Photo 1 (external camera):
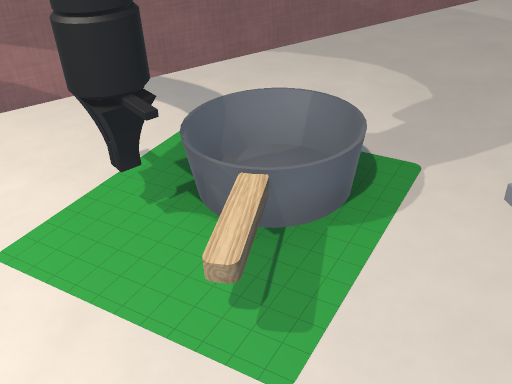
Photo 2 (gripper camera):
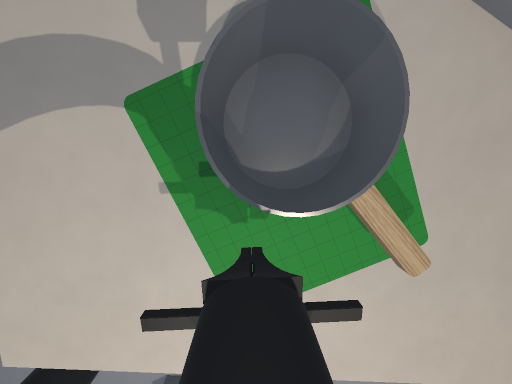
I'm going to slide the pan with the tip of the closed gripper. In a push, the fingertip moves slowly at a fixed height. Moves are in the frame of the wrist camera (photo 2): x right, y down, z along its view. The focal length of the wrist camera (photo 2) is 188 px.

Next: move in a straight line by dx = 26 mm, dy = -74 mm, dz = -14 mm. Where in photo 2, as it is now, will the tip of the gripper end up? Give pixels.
(283, 170)

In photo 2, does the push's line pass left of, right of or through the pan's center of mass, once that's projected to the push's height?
Through it

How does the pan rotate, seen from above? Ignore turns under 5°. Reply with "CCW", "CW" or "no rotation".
no rotation

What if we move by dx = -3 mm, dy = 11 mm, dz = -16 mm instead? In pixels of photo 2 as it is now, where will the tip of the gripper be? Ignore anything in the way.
(248, 276)
